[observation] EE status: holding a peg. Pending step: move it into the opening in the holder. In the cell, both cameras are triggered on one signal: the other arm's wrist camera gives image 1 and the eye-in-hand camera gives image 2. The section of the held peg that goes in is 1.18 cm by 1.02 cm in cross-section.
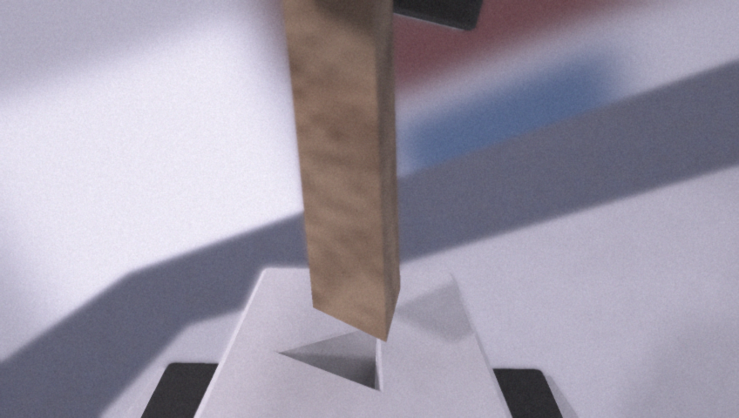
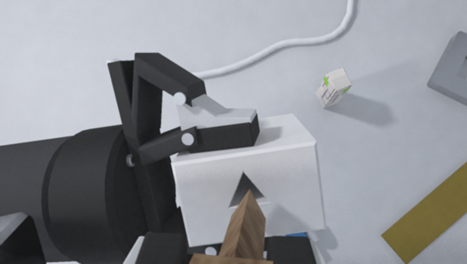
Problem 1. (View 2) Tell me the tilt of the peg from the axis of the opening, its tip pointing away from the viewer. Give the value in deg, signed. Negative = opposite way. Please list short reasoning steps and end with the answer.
If it were straight, the peg would be seen about 26° from end-on
It's seen about 23° from end-on
Its rear end leans 26 - 23 = 3° toward the viewer, so its tip points away from the viewer
So: 3

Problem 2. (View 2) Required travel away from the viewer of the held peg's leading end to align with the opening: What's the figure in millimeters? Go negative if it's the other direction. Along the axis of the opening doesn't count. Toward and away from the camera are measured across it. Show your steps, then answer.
View 2: tip at (249, 207), opening at (247, 194)
View 1: tip at (366, 311), opening at (344, 352)
Let g be the gap along the axis, d the offset away from view 2's camera, and s the offset to the right in view 2
s ≈ 0.6 mm
In view 2 it looks 4.5 mm out along the axis: 0.4 g + 0.92 d - 0.01 s = 4.5
In view 1 it looks 4.8 mm out along the axis: 0.84 g - 0.09 d + 0.53 s = 4.8
Solving: g = 5.6 mm, d = 2.5 mm
So: -2.5

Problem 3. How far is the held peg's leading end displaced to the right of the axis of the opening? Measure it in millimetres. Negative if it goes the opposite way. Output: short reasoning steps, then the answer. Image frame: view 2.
Tip at (249, 207), opening at (247, 194)
Gap along the axis ≈ 5.6 mm
Pushed straight in, it lands at (248, 200)
Its miss has a component of 1.7 px to the right
Scale that way ≈ 2.81 px/mm
Offset = 1.7 / 2.81 = 0.6 mm
So: 0.6

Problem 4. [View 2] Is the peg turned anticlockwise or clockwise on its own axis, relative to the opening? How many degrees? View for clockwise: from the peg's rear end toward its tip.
clockwise, 12 degrees

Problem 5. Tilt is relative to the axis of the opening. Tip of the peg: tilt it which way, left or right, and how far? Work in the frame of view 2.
5° to the left

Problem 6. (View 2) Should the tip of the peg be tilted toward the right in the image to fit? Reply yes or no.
no
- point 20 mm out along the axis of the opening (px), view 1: (347, 198)
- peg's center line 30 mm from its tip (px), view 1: (352, 56)
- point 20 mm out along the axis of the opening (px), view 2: (247, 221)
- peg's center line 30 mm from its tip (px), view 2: (239, 254)
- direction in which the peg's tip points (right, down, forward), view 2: [0.13, -0.16, 0.98]
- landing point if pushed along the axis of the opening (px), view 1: (365, 351)

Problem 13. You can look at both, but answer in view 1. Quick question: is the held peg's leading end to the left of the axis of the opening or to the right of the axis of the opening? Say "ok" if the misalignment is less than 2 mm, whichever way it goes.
right

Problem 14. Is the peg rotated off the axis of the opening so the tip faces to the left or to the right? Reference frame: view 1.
right

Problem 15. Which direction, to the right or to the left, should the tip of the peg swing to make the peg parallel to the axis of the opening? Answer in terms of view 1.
left
